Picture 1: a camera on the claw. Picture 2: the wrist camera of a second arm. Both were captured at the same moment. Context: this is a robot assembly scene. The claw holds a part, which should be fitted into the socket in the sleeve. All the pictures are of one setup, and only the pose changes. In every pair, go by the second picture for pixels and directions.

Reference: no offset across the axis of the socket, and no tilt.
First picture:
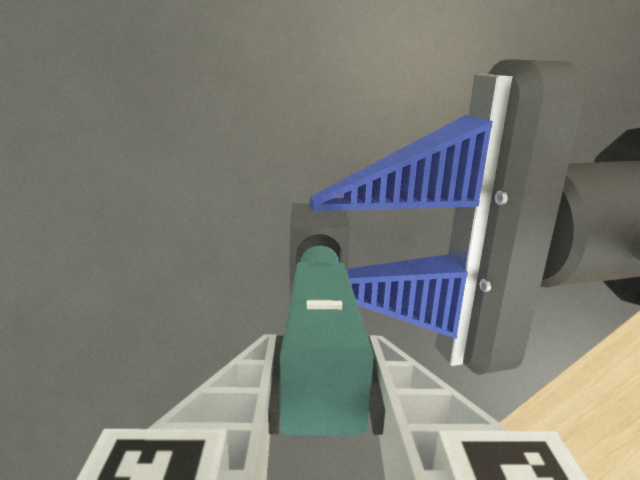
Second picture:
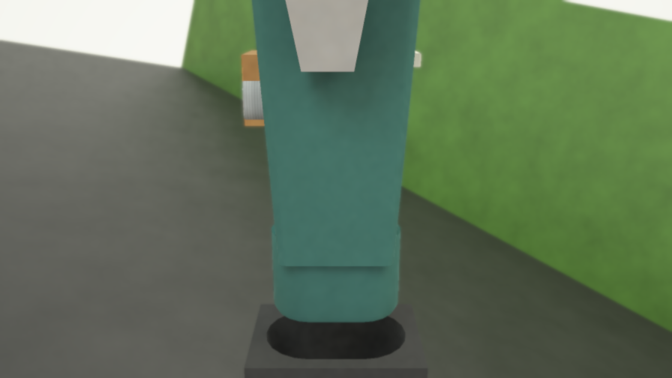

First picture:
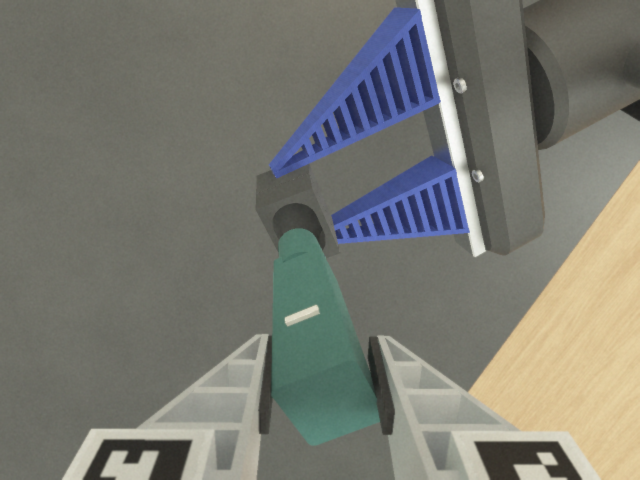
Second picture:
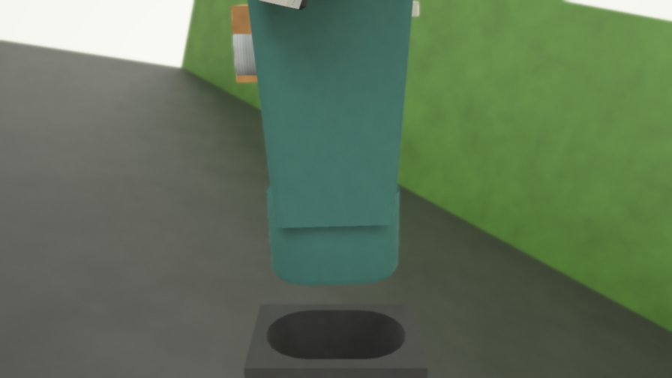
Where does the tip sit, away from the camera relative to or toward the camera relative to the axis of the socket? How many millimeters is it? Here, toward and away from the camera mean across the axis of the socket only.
0.0 mm
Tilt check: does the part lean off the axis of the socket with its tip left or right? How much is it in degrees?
right, 1°
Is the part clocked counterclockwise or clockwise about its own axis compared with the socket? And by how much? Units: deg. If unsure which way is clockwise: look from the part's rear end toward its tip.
counterclockwise, 2°
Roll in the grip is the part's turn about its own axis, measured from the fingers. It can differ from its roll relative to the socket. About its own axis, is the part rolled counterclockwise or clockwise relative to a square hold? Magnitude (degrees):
counterclockwise, 24°
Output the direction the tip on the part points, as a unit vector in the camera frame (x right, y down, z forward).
[0.02, 0.94, 0.33]
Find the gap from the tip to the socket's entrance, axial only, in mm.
11.2 mm

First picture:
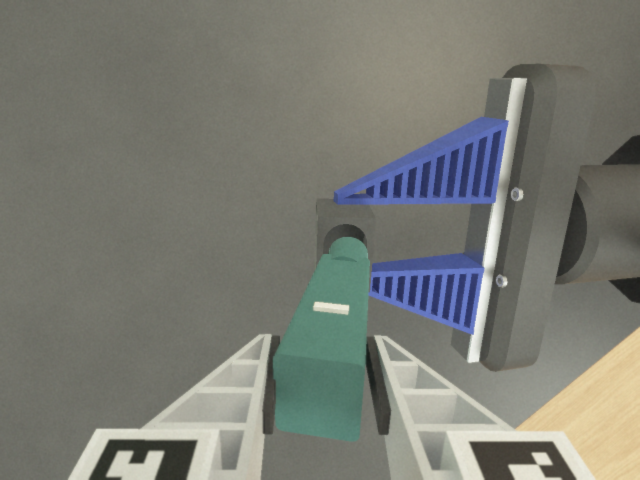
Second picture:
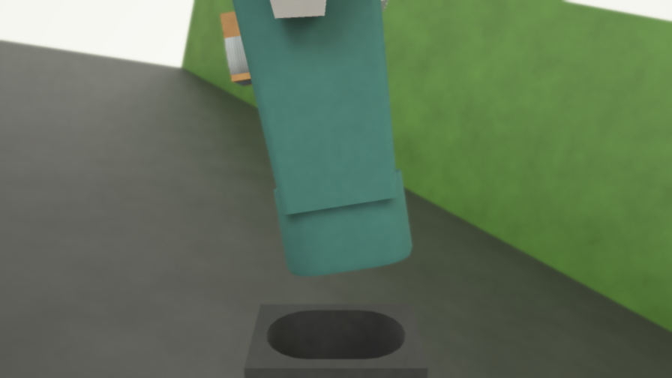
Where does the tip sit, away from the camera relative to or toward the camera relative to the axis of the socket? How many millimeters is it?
0.0 mm
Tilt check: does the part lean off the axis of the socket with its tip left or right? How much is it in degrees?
right, 9°
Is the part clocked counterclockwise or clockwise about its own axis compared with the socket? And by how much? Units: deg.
0°
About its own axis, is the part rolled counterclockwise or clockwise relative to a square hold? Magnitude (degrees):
counterclockwise, 1°
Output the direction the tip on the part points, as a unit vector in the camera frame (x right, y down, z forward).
[0.16, 0.98, 0.11]
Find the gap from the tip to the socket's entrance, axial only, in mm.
12.1 mm
